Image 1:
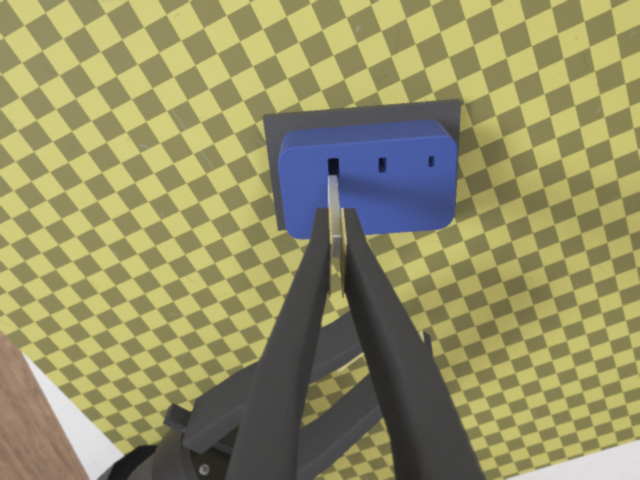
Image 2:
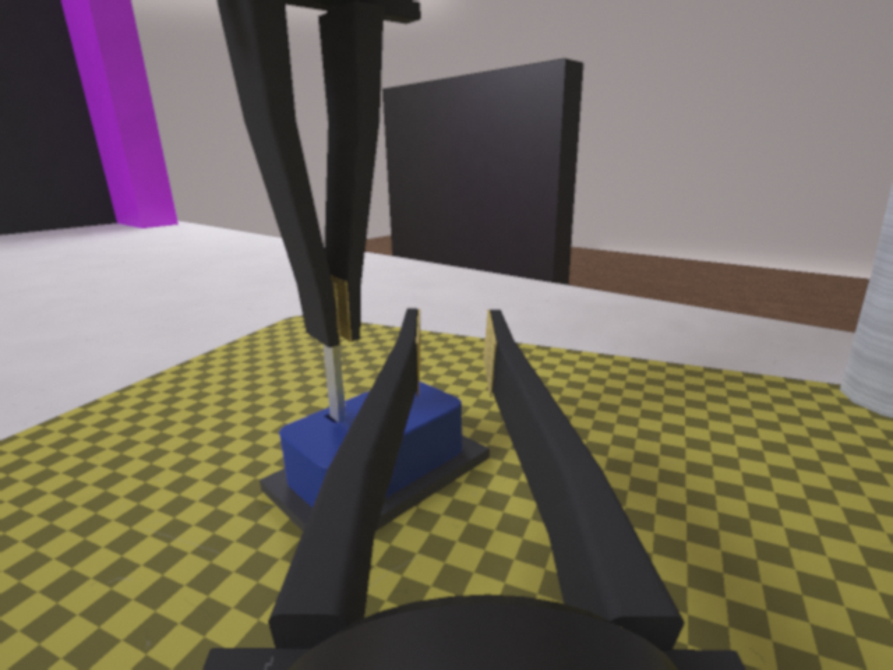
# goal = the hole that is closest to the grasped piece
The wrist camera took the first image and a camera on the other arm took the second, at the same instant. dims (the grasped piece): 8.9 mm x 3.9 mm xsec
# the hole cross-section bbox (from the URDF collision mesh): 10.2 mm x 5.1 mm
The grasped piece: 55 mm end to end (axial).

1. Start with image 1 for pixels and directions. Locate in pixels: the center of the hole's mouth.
(333, 168)
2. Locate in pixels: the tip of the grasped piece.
(332, 184)
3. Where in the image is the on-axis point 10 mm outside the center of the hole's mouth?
(334, 176)
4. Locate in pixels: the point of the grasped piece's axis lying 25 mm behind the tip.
(334, 209)
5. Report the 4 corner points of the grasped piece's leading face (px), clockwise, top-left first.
(329, 175), (336, 175), (335, 192), (328, 192)
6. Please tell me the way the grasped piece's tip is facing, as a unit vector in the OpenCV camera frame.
[0.00, -0.50, 0.86]
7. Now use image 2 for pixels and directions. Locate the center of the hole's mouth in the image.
(333, 417)
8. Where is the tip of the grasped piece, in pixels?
(338, 418)
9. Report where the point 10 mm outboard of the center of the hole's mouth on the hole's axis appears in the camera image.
(331, 398)
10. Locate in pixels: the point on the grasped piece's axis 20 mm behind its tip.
(334, 378)
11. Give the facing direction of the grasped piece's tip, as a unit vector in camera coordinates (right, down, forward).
[0.00, 0.93, 0.38]
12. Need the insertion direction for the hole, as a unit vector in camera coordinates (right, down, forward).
[0.03, 0.94, 0.35]
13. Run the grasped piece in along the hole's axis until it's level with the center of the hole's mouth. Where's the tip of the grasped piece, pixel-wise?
(338, 423)
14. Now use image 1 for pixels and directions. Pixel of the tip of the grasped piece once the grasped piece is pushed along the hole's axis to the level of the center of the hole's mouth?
(332, 182)
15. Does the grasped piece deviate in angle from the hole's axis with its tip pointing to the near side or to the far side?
Near side
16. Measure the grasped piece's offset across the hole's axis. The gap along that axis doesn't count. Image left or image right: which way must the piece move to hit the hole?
Image right
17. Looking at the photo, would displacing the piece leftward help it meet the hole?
No
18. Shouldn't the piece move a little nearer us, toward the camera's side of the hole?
Yes
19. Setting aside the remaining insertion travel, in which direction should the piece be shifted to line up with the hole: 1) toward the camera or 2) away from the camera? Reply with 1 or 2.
1
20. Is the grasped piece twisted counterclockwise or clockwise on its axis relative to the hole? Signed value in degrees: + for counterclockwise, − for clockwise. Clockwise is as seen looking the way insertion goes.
-6
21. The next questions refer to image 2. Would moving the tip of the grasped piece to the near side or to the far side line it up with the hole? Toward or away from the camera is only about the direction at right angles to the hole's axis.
Far side
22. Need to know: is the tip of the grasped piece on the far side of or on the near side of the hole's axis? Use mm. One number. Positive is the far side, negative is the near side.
-5.9
